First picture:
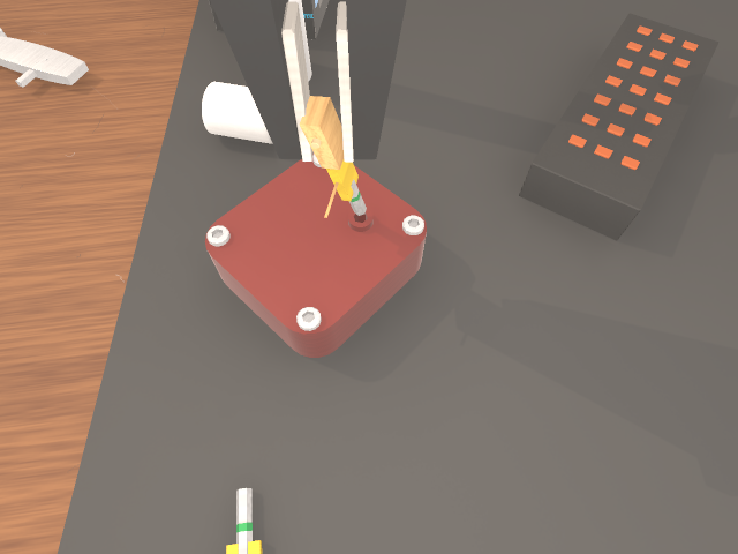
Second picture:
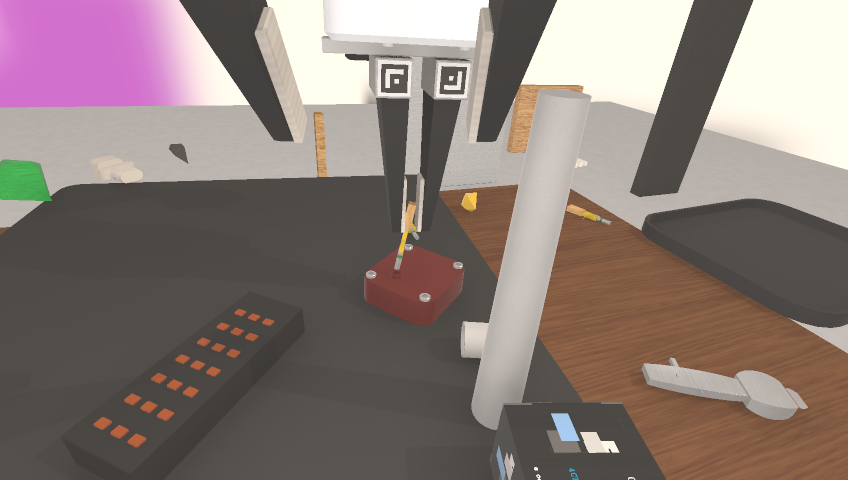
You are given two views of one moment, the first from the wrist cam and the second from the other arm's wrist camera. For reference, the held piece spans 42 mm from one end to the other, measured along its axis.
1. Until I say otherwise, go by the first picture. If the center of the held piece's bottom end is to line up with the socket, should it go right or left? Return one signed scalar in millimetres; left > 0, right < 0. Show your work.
Leading end at (360, 210), socket at (360, 217)
Gap along the axis ≈ 3.1 mm
Pushed straight in, it lands at (360, 217)
Its miss has a component of 0.1 px right
Scale that way ≈ 3.43 px/mm
Offset = 0.1 / 3.43 = 0.0 mm
Answer: 0.0
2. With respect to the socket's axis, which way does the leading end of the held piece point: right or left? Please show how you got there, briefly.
Leading end at (360, 210)
30 mm back along its center line: (330, 145)
If it were straight, that would be at (358, 129)
The difference has a component of 28.0 px left
At about 4.32 px/mm, that's 28.0 / 4.32 = 6.5 mm
Its top leans asin(6.5 / 30) = 13° that way, so its leading end points right
Answer: Right
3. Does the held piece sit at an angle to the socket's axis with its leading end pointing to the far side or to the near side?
Far side
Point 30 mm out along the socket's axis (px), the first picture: (358, 139)
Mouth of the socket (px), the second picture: (396, 272)
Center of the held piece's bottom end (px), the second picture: (396, 268)
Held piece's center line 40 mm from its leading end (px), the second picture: (412, 206)
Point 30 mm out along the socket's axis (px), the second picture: (398, 229)
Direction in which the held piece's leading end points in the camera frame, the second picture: [-0.24, 0.92, 0.31]
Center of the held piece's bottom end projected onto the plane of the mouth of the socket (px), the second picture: (396, 272)
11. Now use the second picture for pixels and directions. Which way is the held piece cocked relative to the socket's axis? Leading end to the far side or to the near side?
Near side
